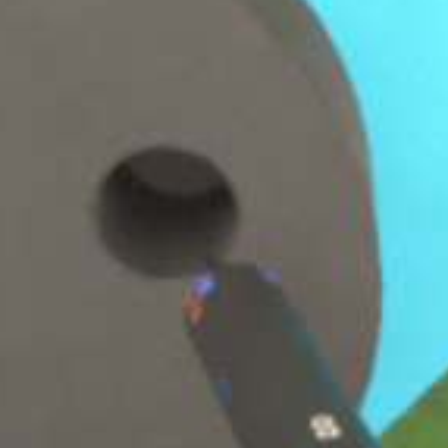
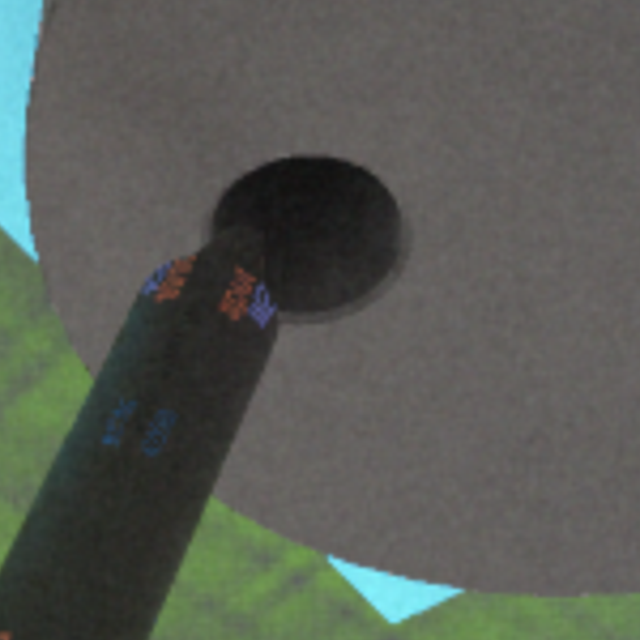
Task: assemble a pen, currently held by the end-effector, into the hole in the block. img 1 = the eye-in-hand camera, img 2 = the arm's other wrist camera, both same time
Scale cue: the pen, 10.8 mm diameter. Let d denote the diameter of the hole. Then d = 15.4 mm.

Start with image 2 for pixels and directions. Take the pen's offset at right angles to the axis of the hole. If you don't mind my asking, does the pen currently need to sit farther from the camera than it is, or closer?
farther
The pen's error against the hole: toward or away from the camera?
Toward
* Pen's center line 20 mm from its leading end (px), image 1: (248, 334)
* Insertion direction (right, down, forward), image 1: [-0.13, -0.38, 0.92]
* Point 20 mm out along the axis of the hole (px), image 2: (305, 394)
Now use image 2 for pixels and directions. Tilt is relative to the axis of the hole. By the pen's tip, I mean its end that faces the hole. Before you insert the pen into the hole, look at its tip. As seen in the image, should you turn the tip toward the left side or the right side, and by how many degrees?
The left side, 13 degrees
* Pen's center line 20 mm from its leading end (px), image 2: (185, 364)
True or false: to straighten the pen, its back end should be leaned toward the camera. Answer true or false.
false
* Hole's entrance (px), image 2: (305, 241)
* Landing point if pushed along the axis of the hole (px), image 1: (212, 250)
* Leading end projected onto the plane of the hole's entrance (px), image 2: (253, 192)
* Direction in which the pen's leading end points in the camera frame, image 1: [-0.36, -0.36, 0.86]
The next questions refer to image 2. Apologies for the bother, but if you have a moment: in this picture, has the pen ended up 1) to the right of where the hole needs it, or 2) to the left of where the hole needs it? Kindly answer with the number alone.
2
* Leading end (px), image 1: (210, 263)
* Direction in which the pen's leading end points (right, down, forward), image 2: [0.38, -0.63, 0.67]
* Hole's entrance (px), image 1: (166, 217)
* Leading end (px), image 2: (253, 219)
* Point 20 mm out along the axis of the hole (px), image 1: (152, 287)
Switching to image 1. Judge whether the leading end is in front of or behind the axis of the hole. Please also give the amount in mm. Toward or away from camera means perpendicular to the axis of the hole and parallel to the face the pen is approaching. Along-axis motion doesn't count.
3 mm behind
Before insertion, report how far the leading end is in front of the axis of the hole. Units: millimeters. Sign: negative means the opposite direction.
-3
